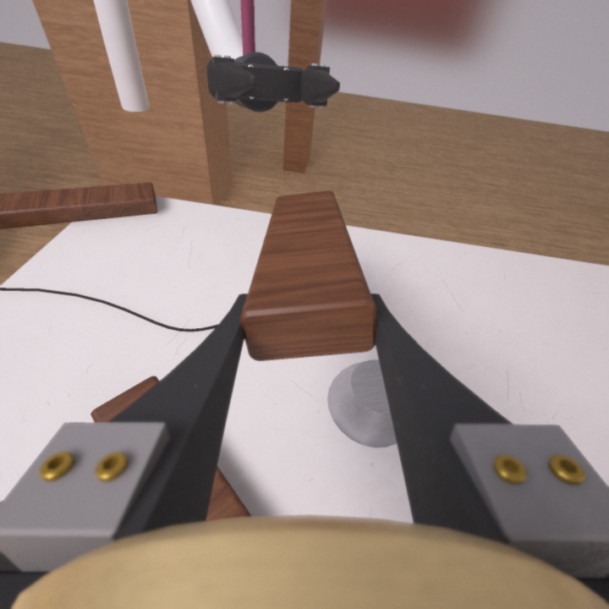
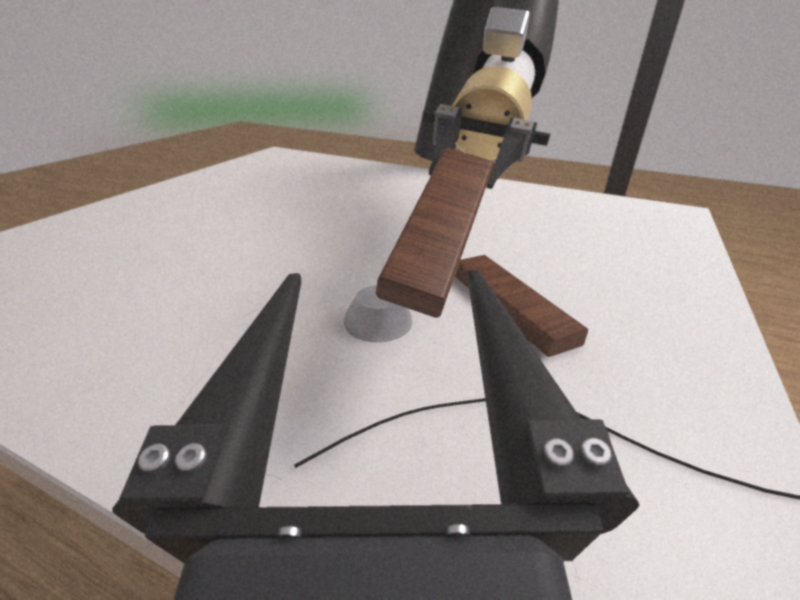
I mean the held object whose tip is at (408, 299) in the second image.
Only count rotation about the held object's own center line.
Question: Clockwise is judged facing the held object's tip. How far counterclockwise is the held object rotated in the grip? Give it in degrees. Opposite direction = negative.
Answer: -6
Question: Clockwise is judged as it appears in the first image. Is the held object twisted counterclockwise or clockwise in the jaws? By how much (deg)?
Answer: Counterclockwise, 6°
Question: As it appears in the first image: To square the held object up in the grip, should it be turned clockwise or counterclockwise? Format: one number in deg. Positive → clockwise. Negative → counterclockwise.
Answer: 6
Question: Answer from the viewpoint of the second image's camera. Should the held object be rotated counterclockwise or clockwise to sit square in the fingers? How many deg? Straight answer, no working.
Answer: Counterclockwise, 6°
